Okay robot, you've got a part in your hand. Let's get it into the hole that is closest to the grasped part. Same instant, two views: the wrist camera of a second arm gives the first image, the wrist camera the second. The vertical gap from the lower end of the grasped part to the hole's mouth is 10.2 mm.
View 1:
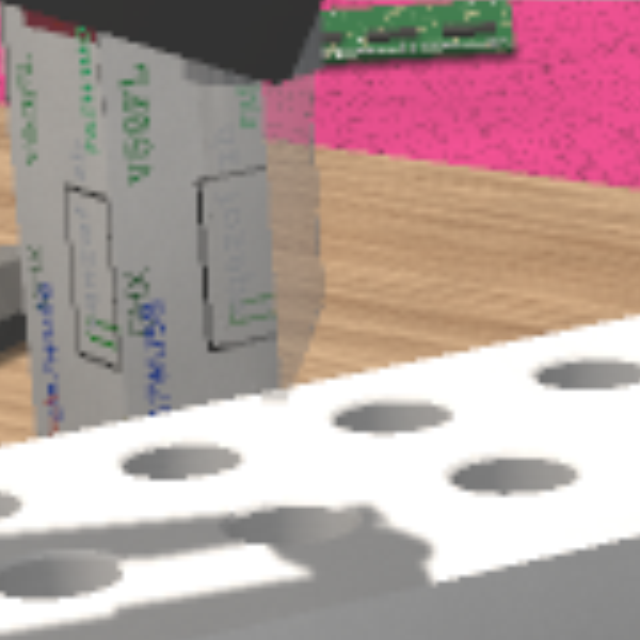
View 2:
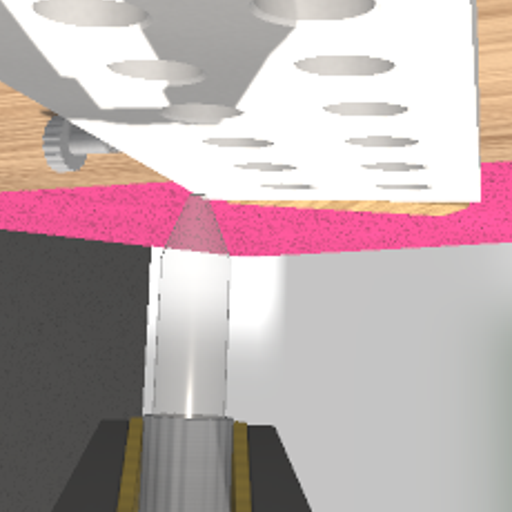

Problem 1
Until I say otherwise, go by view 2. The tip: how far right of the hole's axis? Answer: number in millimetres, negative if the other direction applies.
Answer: 0.0
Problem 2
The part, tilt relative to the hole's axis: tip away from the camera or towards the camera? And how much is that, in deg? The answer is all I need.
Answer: 0°
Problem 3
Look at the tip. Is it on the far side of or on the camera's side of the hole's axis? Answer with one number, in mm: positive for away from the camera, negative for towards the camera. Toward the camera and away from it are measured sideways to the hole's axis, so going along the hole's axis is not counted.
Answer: -0.7
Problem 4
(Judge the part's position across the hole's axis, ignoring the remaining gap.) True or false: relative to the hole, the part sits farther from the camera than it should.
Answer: False
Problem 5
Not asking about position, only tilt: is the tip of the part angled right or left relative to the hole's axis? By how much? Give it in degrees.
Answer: 0°
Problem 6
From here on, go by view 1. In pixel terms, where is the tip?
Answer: (274, 399)
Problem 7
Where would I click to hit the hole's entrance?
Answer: (290, 521)
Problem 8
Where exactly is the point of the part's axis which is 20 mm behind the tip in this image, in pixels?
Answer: (258, 147)
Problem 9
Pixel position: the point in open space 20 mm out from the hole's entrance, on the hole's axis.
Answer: (275, 276)
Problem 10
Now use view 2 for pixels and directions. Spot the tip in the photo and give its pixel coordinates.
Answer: (198, 194)
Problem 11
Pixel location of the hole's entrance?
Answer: (202, 114)
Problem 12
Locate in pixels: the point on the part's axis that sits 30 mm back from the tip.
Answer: (187, 453)
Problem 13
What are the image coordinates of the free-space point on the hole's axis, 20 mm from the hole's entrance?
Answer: (195, 276)
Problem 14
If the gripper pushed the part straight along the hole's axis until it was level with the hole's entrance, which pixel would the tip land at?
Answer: (202, 112)
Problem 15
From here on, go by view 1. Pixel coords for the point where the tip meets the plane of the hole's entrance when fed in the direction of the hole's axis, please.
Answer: (282, 522)
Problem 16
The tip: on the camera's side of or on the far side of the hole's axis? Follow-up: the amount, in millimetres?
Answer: Camera's side, 0.2 mm
